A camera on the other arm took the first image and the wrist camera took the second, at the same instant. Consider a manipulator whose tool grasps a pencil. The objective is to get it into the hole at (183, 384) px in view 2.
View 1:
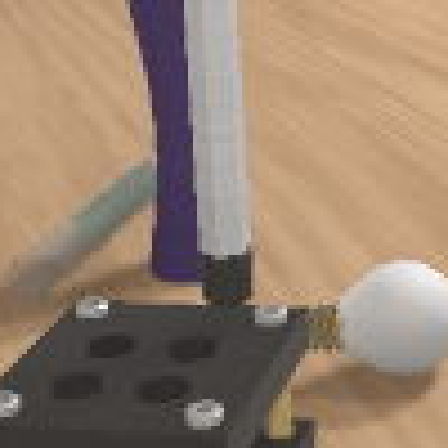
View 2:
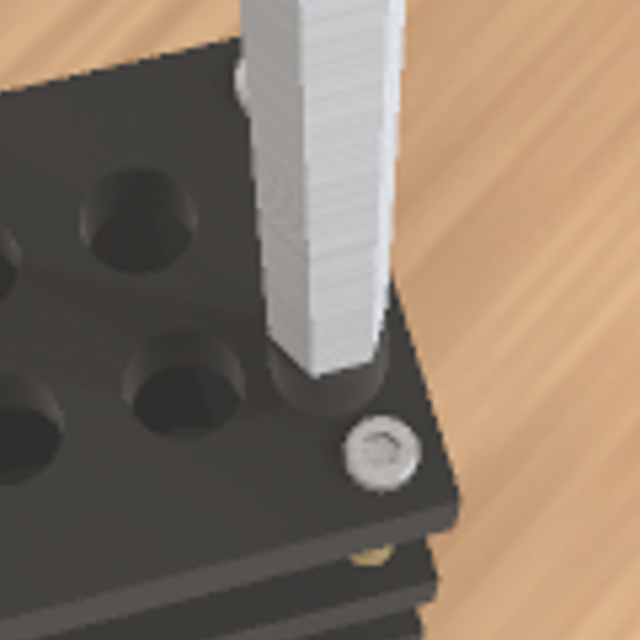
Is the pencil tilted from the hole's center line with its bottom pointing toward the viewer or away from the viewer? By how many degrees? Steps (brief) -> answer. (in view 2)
Bottom at (328, 365)
50 mm back along its center line: (324, 77)
If it were straight, that would be at (353, 44)
The difference has a component of 32.6 px toward the viewer
At about 15.13 px/mm, that's 32.6 / 15.13 = 2.2 mm
Its back end leans asin(2.2 / 50) = 3° that way, so its bottom points away from the viewer
Answer: Away, 3 deg
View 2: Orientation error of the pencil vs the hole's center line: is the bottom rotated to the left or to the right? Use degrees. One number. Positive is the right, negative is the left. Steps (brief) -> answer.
Bottom at (328, 365)
50 mm back along its center line: (324, 77)
If it were straight, that would be at (353, 44)
The difference has a component of 29.6 px to the left
At about 16.9 px/mm, that's 29.6 / 16.9 = 1.8 mm
Its back end leans asin(1.8 / 50) = 2° that way, so its bottom points to the right
Answer: 2
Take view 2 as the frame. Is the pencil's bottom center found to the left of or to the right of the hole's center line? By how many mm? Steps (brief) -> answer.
Bottom at (328, 365), hole at (183, 384)
Gap along the axis ≈ 4.8 mm
Pushed straight in, it lands at (326, 387)
Its miss has a component of 142.9 px to the right
Scale that way ≈ 11.88 px/mm
Offset = 142.9 / 11.88 = 12.0 mm
Answer: Right, 12.0 mm
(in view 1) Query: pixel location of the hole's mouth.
(192, 349)
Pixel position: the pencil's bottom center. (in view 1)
(228, 299)
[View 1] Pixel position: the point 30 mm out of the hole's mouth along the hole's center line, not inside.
(179, 191)
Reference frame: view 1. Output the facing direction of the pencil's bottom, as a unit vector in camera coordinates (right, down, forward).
[0.02, 0.96, 0.27]
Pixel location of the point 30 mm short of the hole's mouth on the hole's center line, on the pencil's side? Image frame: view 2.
(168, 225)
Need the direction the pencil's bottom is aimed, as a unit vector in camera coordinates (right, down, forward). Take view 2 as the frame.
[0.00, 0.22, 0.98]
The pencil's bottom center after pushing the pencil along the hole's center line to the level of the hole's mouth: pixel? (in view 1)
(230, 323)
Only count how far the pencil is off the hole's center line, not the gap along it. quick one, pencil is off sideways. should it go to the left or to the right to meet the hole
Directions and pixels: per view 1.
to the left
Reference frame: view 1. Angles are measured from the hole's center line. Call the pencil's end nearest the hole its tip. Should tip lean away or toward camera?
toward
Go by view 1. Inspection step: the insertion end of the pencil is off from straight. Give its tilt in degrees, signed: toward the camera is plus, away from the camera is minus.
-3°
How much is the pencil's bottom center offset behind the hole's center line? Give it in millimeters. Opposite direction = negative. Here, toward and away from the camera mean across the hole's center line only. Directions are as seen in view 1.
9.7
